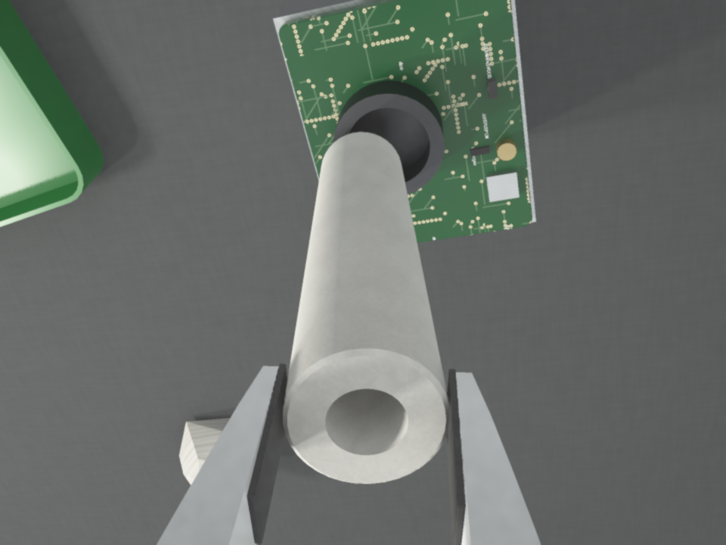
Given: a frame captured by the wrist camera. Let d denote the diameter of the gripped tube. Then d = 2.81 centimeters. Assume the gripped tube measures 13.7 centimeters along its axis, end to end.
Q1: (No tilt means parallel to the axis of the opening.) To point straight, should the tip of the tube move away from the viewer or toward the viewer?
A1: toward
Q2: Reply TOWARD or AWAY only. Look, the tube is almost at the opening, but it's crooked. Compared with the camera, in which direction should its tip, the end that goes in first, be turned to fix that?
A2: TOWARD
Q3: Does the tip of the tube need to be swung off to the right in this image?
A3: Yes.
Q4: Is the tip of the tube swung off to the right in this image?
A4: No.
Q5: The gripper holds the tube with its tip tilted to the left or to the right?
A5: The tip is tilted to the left.
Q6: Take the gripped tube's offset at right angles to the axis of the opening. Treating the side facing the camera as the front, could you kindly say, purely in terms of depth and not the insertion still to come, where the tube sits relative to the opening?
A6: Behind it
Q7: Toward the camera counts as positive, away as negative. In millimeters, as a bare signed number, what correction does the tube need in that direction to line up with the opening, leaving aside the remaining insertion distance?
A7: 7.9
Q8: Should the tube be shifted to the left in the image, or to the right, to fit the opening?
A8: It should be shifted to the right.
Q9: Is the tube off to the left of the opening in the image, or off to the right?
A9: It's off to the left.
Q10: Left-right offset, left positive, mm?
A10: 8.1 mm
